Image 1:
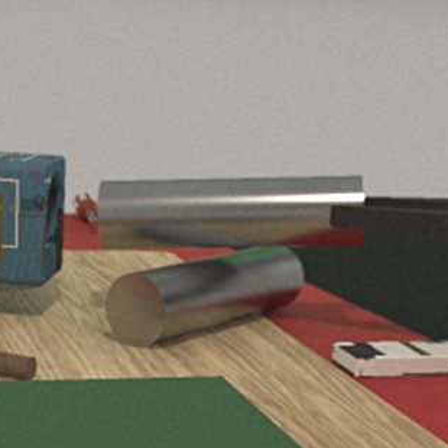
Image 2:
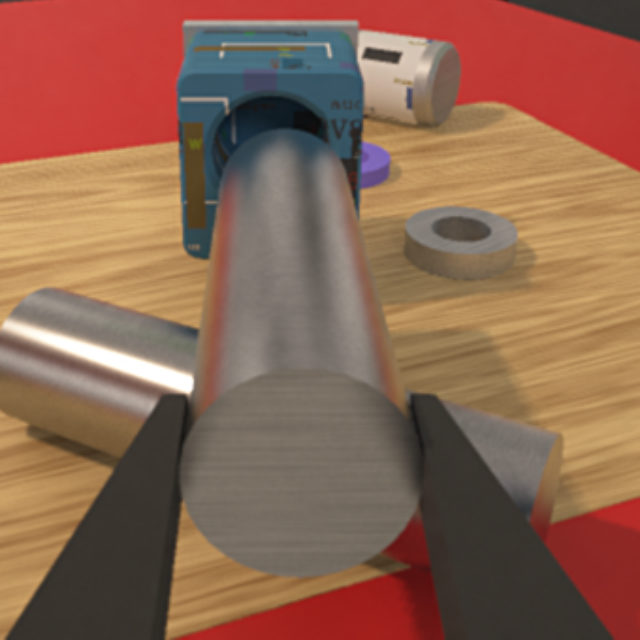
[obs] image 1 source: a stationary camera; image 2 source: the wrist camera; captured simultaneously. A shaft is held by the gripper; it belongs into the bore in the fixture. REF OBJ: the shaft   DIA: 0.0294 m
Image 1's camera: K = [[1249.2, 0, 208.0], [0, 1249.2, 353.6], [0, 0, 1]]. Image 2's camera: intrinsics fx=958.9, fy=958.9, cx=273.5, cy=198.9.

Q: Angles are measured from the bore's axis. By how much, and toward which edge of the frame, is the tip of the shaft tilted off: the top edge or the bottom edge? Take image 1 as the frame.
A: 5° toward the bottom edge
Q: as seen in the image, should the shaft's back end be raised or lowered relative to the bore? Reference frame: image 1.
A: it should be lowered.
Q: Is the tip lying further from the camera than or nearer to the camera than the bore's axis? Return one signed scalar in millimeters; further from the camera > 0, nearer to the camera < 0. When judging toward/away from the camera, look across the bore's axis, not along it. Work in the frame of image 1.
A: 3.0
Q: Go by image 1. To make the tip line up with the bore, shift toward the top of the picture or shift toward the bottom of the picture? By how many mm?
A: Up, 0.4 mm
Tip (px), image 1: (103,215)
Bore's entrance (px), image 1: (54,211)
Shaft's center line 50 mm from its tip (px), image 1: (219,213)
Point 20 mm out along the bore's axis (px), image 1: (100,214)
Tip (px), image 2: (284,191)
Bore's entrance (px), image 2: (271,155)
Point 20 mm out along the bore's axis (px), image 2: (271,187)
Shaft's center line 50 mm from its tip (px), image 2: (289,278)
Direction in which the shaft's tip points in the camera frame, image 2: [-0.01, -0.32, 0.95]
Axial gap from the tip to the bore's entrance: 20.5 mm
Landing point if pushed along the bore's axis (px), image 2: (283,158)
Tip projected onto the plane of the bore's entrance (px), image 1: (55,212)
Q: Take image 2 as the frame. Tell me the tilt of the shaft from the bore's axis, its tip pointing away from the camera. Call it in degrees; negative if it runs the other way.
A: 5
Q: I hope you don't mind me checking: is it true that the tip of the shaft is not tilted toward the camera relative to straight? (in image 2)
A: Yes
